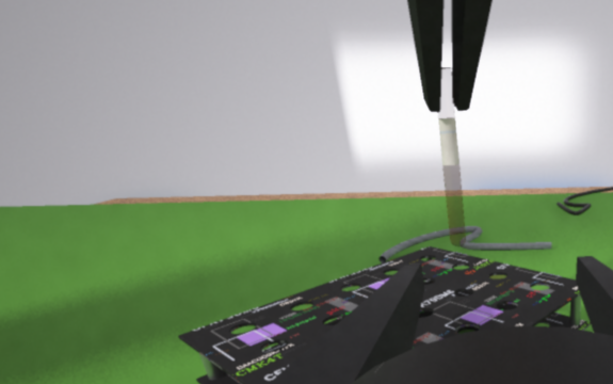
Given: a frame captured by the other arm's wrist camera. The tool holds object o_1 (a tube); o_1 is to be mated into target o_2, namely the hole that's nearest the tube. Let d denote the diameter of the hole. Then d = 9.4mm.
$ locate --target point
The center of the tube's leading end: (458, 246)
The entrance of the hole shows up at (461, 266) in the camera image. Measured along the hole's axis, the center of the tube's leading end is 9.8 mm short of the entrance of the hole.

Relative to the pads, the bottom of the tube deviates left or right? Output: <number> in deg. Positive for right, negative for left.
0.1
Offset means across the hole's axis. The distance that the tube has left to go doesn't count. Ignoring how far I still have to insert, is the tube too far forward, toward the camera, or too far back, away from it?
It's too far back.
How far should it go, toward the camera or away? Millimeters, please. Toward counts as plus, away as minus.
+3 mm
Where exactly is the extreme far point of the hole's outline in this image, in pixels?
(460, 263)
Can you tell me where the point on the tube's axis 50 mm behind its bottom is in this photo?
(449, 142)
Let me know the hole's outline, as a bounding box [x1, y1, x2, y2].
[452, 263, 470, 269]
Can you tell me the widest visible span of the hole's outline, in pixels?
18 px
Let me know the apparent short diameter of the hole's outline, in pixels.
6 px
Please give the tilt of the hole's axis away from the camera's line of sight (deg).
70.3°
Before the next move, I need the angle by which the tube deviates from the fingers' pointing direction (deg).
25.6°
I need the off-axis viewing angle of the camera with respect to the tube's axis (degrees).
73.8°
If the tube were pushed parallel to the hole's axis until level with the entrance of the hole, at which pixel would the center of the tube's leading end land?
(460, 264)
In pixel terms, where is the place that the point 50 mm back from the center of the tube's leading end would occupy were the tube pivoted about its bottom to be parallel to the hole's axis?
(449, 143)
